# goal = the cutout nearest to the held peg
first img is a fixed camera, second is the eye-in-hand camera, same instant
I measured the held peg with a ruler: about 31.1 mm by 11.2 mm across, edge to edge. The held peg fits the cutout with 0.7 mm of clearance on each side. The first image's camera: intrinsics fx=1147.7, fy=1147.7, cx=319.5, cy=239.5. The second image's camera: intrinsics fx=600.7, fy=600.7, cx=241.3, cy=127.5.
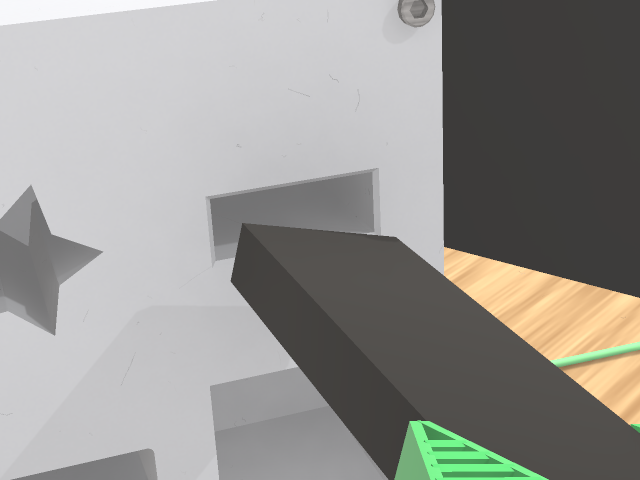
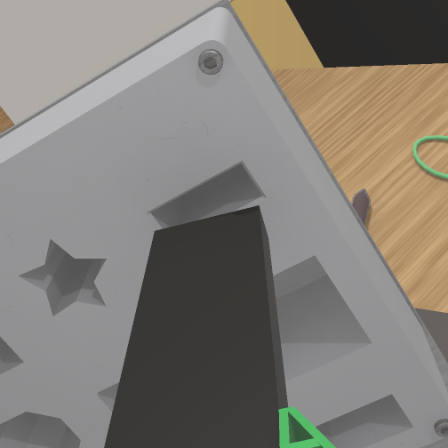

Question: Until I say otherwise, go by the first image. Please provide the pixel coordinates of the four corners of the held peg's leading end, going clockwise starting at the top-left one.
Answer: (245, 227), (386, 240), (375, 283), (235, 273)
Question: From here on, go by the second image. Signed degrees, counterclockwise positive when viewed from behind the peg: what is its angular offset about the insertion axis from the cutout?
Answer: -16
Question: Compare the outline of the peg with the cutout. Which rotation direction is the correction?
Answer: Counterclockwise
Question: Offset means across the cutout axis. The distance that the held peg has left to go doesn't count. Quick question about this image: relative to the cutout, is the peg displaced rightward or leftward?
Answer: It's displaced rightward.
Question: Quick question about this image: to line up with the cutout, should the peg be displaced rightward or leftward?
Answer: It should be displaced leftward.
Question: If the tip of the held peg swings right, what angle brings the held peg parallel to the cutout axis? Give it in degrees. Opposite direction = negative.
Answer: 2
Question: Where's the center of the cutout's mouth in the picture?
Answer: (205, 205)
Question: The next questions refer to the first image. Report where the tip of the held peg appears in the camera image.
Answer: (312, 256)
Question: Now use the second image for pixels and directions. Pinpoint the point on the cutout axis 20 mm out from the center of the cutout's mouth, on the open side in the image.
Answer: (200, 241)
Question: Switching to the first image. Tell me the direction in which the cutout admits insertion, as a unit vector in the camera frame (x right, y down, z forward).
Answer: [-0.33, -0.35, 0.88]
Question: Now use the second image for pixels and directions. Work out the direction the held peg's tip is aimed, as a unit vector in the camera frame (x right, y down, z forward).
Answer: [-0.02, -0.35, 0.94]
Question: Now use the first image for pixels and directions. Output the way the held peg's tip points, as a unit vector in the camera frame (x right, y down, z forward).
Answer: [-0.37, -0.34, 0.87]
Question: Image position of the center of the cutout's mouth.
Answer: (296, 217)
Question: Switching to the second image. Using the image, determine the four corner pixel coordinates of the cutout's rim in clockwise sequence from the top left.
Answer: (149, 214), (241, 164), (262, 197), (172, 244)
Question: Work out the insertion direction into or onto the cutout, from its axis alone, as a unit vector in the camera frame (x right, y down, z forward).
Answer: [0.01, -0.37, 0.93]
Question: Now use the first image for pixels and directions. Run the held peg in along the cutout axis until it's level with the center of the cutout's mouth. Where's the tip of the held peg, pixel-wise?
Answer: (297, 239)
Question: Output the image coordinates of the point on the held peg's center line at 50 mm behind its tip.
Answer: (433, 375)
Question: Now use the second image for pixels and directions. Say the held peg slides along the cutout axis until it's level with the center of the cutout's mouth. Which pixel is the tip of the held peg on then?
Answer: (213, 217)
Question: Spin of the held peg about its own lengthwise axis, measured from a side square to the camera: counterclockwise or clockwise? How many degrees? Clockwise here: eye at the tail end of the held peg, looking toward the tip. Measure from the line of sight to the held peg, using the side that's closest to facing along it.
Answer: counterclockwise, 19 deg
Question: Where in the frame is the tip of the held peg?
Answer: (211, 232)
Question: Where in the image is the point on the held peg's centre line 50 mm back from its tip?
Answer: (205, 351)
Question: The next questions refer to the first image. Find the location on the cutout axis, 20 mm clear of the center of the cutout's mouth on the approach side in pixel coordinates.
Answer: (331, 255)
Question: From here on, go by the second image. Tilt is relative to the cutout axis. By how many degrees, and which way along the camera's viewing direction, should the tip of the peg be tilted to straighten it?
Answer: 2° toward the camera
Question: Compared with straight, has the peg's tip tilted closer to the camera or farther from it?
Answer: Farther from the camera.
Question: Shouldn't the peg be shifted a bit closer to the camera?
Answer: Yes
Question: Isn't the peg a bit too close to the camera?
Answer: No
